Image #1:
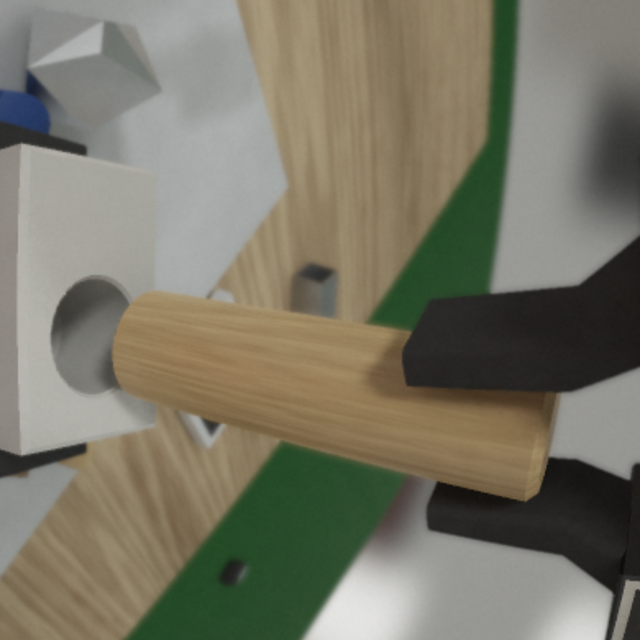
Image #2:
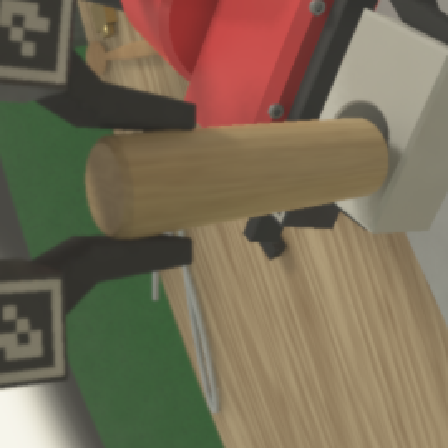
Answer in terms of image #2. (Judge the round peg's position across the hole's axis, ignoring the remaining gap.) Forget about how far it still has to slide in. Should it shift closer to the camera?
No
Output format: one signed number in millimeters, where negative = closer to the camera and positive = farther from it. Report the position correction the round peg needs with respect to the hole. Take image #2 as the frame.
5.7
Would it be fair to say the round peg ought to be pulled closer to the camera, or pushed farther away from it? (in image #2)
pushed
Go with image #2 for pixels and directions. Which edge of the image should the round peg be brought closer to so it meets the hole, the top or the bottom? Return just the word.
top
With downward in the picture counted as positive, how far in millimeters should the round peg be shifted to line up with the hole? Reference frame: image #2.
-3.9 mm
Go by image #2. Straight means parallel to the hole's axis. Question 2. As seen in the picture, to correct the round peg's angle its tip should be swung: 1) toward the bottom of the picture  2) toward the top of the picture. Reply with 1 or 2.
1
